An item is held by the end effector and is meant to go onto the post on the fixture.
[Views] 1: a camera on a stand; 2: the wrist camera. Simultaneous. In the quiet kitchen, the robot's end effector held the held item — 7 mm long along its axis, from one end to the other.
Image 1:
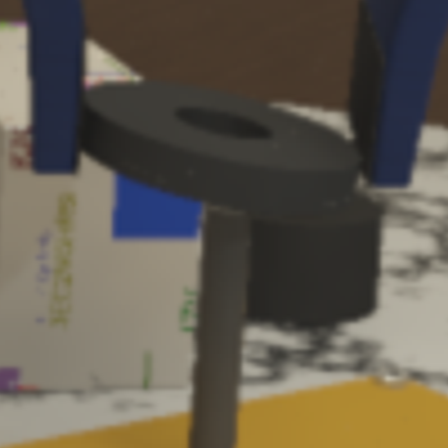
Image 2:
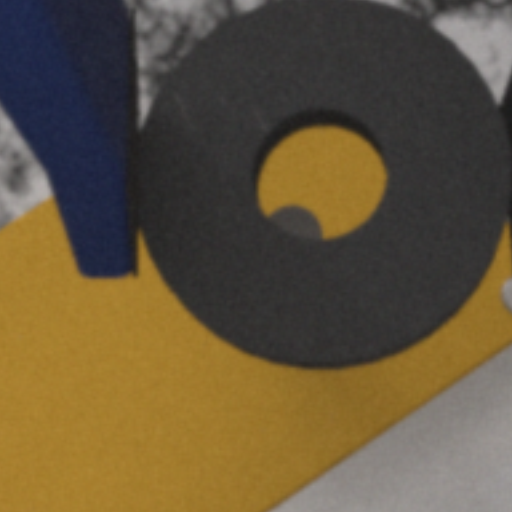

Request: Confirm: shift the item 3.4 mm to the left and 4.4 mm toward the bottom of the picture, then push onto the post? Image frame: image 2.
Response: Not yet. Swing the item's top 8 degrees to the right and 2 degrees toward the bottom of the picture, pivoting on its leading end. Then make that move, and push it straight on.
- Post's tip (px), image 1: (228, 206)
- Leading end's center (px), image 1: (213, 168)
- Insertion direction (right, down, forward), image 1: [-0.06, 0.99, 0.10]
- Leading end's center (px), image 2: (322, 188)
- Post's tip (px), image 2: (292, 234)
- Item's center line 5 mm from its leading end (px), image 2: (320, 178)
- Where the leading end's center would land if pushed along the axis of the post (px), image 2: (318, 200)
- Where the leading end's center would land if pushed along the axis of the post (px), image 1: (210, 212)
